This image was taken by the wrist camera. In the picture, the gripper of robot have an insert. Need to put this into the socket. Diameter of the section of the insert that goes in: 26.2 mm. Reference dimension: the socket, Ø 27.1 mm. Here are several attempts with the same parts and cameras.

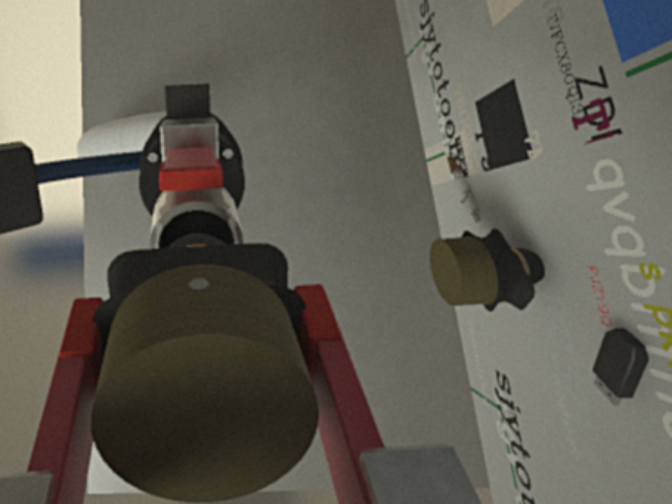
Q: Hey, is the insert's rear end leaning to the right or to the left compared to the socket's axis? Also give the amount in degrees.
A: 0°
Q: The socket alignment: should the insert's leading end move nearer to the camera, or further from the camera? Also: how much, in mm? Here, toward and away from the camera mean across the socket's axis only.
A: 0.0 mm

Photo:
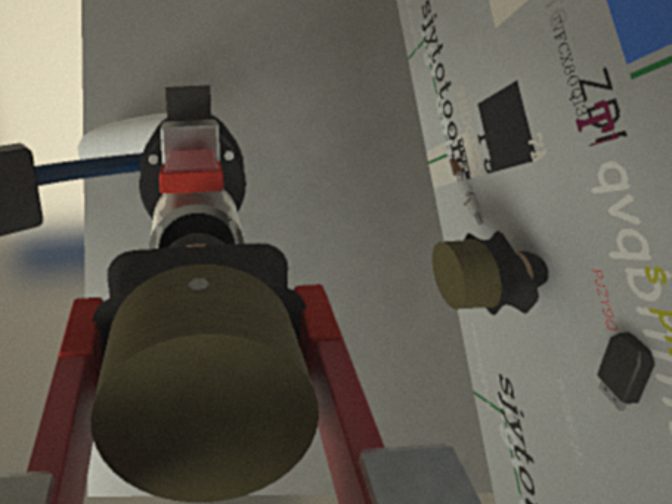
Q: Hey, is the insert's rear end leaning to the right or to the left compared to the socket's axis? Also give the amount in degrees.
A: 0°
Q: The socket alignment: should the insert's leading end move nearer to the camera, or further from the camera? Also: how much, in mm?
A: 0.3 mm further

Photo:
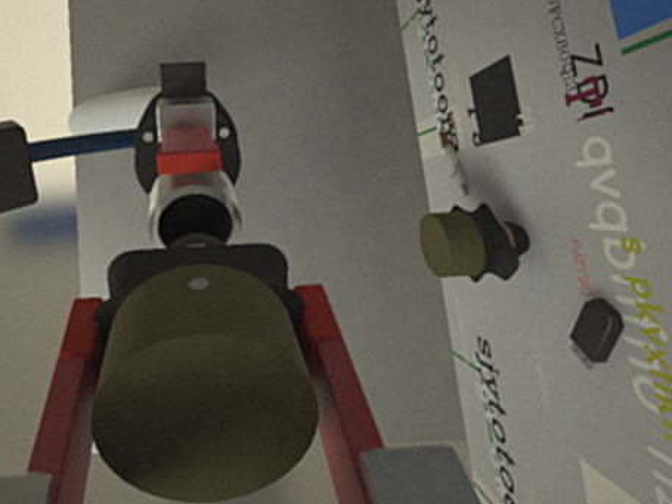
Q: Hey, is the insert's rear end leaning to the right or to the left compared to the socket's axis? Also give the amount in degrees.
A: 1° left
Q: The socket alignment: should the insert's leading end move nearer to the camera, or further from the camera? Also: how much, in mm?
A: 5.0 mm nearer

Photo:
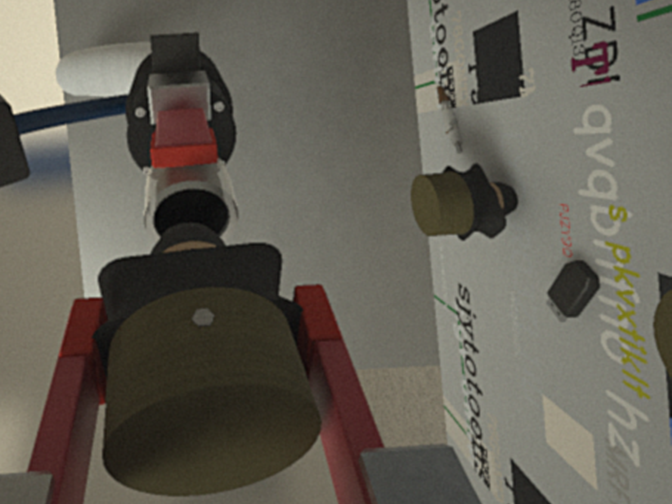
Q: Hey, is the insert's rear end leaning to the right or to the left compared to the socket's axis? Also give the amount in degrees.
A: 2° right
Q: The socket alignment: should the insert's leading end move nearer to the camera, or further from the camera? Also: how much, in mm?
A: 0.2 mm nearer

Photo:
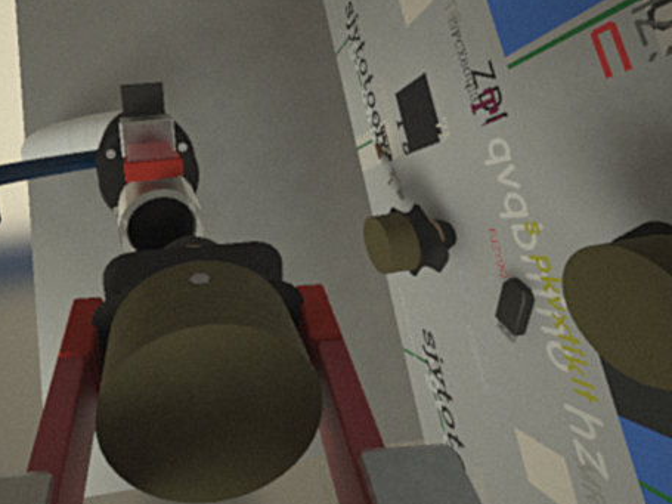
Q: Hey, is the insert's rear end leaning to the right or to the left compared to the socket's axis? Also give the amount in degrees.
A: 5° left

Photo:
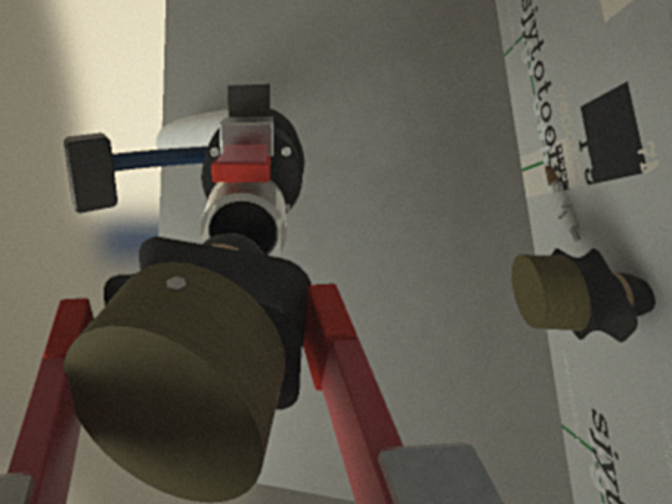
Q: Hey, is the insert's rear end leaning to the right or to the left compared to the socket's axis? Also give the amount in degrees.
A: 12° left
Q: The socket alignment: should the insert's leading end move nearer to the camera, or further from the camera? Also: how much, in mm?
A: 3.9 mm further

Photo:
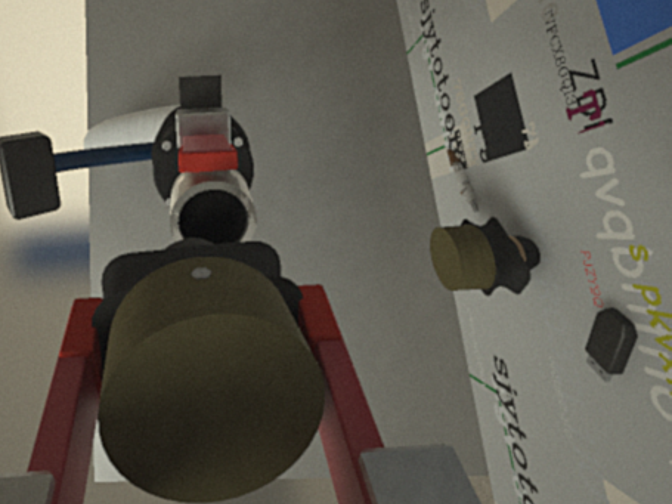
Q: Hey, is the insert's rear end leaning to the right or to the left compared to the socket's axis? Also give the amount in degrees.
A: 5° right
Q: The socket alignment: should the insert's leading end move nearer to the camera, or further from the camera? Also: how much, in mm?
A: 4.2 mm nearer

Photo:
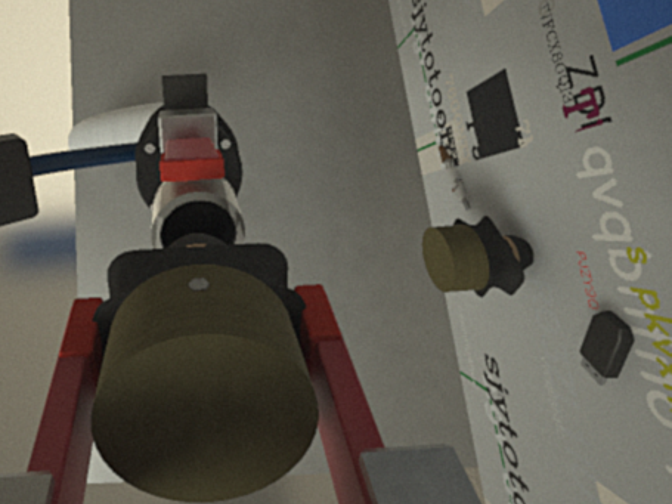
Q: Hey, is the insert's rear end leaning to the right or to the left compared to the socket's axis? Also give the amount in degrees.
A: 1° left
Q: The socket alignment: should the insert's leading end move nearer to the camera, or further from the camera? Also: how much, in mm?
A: 3.4 mm nearer
